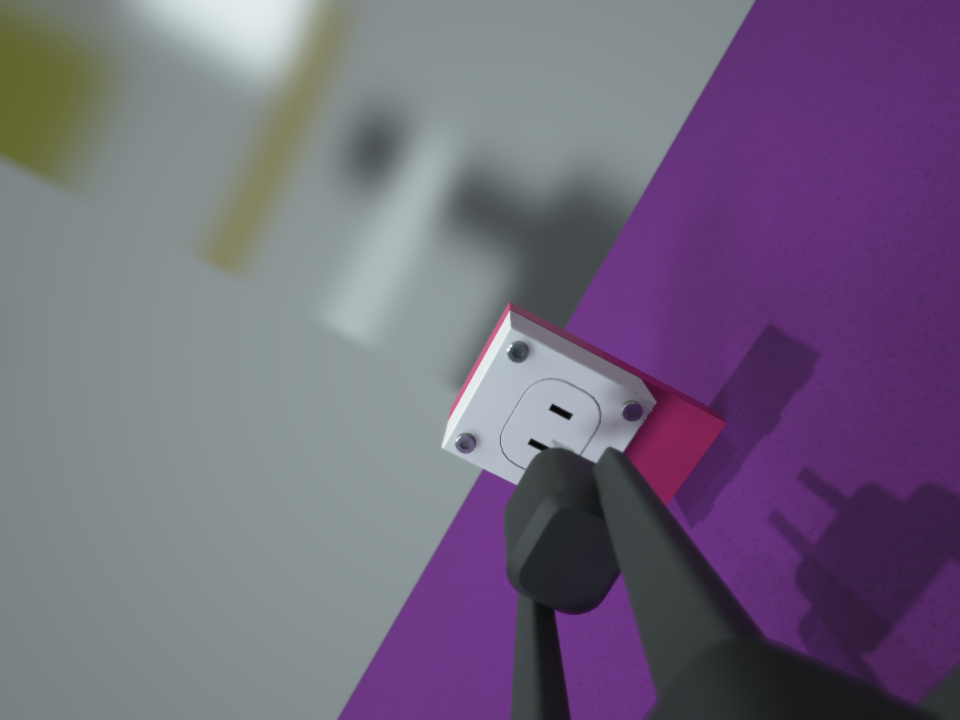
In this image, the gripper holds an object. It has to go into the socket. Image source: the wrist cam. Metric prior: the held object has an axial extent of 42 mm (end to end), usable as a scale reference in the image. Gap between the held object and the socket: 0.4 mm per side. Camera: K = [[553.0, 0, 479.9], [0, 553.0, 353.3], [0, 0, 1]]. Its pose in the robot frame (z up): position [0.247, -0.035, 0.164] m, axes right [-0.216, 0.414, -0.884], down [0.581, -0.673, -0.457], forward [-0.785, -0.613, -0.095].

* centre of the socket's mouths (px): (550, 429)
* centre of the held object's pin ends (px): (549, 466)
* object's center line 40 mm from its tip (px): (572, 554)
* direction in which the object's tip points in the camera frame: [0.01, -0.22, 0.98]
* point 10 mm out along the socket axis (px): (552, 444)
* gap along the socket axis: 21.7 mm
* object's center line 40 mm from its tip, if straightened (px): (564, 568)
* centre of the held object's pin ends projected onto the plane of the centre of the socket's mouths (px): (544, 431)

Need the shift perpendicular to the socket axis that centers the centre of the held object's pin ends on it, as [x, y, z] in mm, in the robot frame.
[-0.5, 1.2, -1.3]

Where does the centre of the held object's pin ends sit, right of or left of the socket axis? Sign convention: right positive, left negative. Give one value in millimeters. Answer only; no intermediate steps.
-1.8

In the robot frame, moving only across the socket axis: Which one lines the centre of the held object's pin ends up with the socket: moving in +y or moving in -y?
+y

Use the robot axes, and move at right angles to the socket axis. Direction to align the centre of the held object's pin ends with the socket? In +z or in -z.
-z

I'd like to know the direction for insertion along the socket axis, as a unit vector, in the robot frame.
[-0.93, -0.37, 0.00]

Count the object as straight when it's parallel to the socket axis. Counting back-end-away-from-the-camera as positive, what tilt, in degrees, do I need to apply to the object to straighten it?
3.9 degrees

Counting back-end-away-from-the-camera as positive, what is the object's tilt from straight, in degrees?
-3.9 degrees
